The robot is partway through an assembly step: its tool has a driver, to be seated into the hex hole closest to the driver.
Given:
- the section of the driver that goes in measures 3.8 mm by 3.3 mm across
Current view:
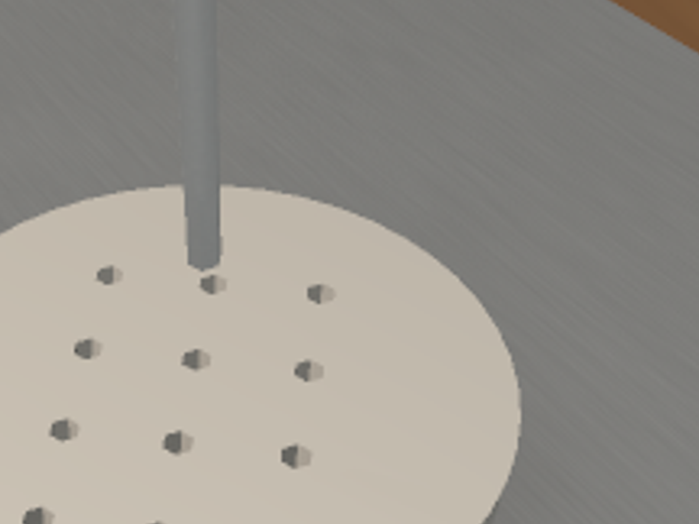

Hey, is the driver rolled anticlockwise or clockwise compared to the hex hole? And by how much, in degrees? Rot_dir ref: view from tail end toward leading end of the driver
Unclear from this view: probably between 11° clockwise and 24° anticlockwise. A closer look or another angle would help.
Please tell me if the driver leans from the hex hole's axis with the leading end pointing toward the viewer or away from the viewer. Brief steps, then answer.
Leading end at (204, 260)
20 mm back along its center line: (198, 103)
If it were straight, that would be at (211, 94)
The difference has a component of 8.4 px toward the viewer
At about 6.14 px/mm, that's 8.4 / 6.14 = 1.4 mm
Its tail end leans asin(1.4 / 20) = 4° that way, so its leading end points away from the viewer
=> Away
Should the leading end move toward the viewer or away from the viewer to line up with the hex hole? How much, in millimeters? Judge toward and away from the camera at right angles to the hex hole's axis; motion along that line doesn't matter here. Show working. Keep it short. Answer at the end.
Leading end at (204, 260), hex hole at (178, 442)
Gap along the axis ≈ 29.5 mm
Pushed straight in, it lands at (197, 445)
Its miss has a component of 2.3 px toward the viewer
Scale that way ≈ 5.86 px/mm
Offset = 2.3 / 5.86 = 0.4 mm
=> 0.4 mm away
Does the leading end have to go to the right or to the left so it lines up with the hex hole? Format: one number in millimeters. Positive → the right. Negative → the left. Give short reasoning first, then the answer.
Leading end at (204, 260), hex hole at (178, 442)
Gap along the axis ≈ 29.5 mm
Pushed straight in, it lands at (197, 445)
Its miss has a component of 19.2 px to the right
Scale that way ≈ 7.98 px/mm
Offset = 19.2 / 7.98 = 2.4 mm
=> -2.4
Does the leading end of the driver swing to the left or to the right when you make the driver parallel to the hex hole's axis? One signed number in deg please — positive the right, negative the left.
-3
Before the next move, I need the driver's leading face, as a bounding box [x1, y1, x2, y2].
[188, 248, 221, 272]
